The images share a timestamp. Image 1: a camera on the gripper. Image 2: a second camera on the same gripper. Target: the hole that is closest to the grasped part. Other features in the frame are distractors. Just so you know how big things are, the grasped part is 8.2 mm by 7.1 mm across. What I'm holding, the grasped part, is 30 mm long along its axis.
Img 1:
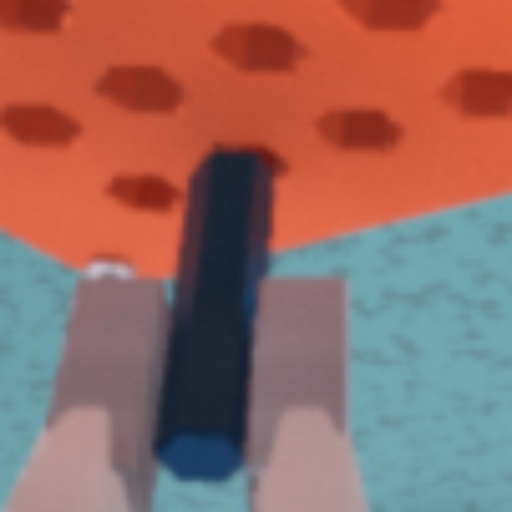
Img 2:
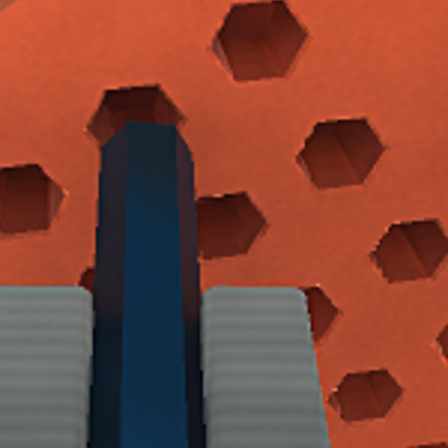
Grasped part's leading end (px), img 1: (233, 173)
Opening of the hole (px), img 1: (246, 165)
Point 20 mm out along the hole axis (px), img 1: (214, 366)
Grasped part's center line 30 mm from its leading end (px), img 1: (202, 456)
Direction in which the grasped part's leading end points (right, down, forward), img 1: [0.00, -0.63, 0.78]
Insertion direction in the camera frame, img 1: [0.09, -0.81, 0.59]
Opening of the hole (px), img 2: (135, 125)
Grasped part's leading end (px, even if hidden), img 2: (146, 147)
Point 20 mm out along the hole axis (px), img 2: (157, 271)
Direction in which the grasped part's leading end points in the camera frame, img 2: [0.01, -0.65, 0.76]
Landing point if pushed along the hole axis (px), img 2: (145, 137)
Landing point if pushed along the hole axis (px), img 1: (236, 158)
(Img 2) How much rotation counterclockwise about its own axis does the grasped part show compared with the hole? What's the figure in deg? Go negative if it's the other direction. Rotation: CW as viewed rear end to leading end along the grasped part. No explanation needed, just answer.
-11
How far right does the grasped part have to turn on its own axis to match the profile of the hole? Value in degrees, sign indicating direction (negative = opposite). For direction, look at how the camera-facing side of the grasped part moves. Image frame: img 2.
-11
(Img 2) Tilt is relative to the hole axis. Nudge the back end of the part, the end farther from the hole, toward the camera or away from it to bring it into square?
Toward the camera
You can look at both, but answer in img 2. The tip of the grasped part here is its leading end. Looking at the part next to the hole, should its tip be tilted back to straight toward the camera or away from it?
Its tip should be tilted back away from the camera.
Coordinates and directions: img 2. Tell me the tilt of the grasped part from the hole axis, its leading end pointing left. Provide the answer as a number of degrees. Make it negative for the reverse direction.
-7
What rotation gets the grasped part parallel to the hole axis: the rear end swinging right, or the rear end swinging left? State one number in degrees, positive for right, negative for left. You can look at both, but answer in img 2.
7
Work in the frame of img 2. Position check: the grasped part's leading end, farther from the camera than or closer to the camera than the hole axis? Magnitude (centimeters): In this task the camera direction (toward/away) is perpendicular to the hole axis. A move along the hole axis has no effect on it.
Farther, 0.14 cm
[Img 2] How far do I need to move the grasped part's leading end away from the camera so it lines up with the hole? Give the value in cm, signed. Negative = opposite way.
-0.14
